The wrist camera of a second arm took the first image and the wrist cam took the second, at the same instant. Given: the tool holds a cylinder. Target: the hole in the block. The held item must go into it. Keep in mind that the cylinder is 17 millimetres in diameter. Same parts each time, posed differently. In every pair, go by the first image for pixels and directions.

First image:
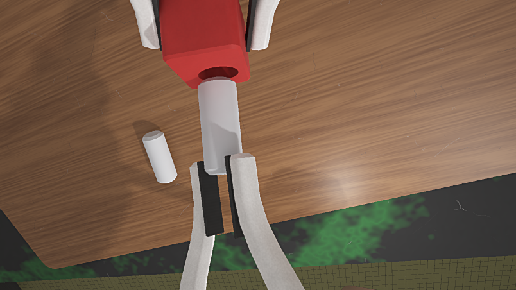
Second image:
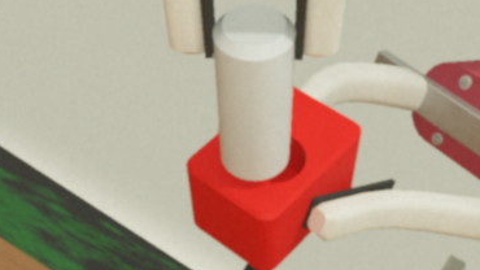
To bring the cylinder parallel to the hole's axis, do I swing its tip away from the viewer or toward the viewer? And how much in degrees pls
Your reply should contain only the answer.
0.0 degrees
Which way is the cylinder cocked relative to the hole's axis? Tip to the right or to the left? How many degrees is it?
0.0 degrees
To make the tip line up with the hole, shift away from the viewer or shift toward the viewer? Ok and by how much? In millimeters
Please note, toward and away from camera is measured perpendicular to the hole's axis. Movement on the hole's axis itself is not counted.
4.9 mm toward
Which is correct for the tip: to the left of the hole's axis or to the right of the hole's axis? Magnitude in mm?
1.1 mm left
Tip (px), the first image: (216, 81)
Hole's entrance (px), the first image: (218, 74)

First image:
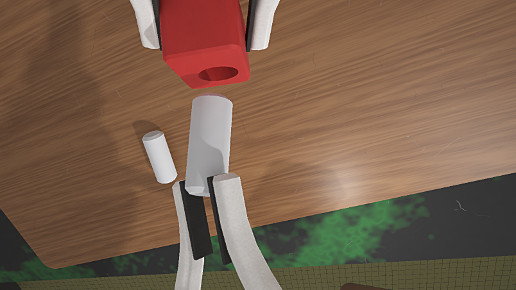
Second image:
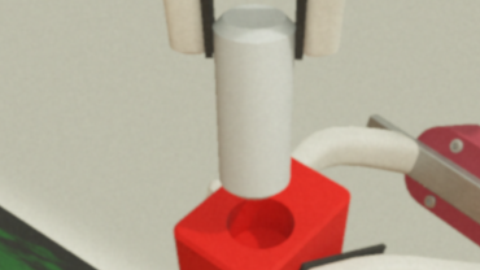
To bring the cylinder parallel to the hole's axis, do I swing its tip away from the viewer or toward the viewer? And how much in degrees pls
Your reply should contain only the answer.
7.7 degrees toward
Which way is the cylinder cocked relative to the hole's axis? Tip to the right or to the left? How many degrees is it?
8.9 degrees right
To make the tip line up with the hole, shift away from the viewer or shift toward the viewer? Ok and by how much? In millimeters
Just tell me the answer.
0.7 mm away
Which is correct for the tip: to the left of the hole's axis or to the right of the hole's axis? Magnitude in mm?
3.2 mm left
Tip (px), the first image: (212, 99)
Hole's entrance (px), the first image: (218, 74)

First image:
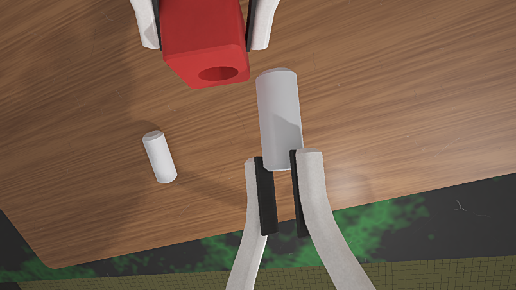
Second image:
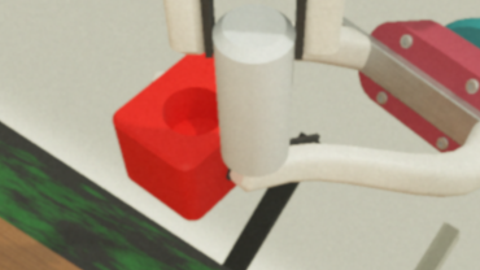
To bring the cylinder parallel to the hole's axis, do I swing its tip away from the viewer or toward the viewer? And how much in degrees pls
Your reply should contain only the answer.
0.0 degrees
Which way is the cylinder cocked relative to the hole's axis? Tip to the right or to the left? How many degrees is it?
0.0 degrees
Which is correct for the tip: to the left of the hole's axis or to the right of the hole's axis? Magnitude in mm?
23.9 mm right
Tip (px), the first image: (275, 73)
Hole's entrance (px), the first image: (218, 74)

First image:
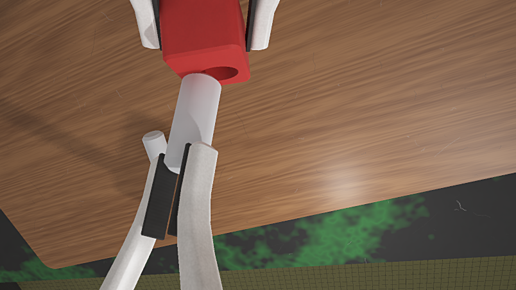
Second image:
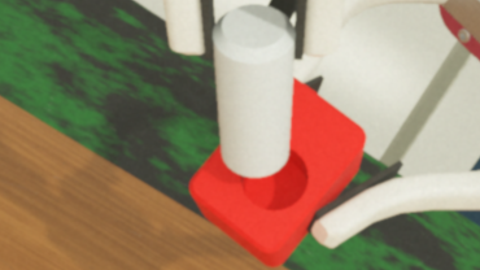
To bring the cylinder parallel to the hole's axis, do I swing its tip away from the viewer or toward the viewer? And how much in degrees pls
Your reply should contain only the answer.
16.4 degrees toward
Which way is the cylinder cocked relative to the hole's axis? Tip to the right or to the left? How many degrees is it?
13.8 degrees right
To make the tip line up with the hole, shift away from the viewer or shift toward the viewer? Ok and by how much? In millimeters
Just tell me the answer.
0.4 mm toward
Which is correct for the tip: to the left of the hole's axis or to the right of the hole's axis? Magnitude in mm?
7.0 mm left
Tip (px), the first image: (202, 81)
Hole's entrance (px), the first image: (218, 74)

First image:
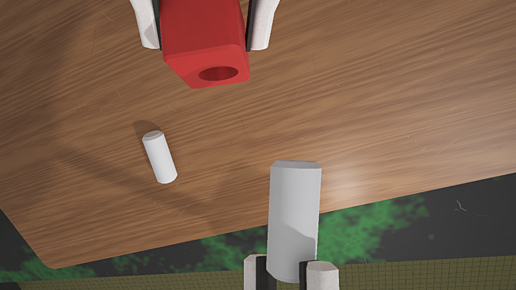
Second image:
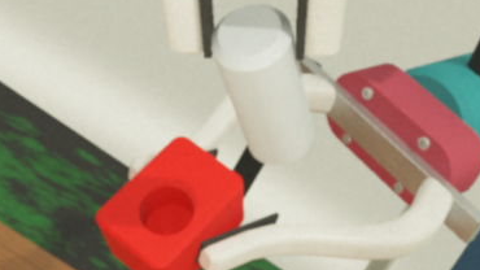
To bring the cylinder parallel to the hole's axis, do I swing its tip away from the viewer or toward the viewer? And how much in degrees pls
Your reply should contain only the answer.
7.7 degrees away
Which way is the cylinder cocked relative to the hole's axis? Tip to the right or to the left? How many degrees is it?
7.7 degrees right
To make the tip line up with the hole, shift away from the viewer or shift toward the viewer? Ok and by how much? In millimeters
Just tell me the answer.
23.2 mm away
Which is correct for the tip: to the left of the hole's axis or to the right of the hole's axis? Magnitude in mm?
26.1 mm right
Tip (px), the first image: (296, 160)
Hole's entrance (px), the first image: (218, 74)
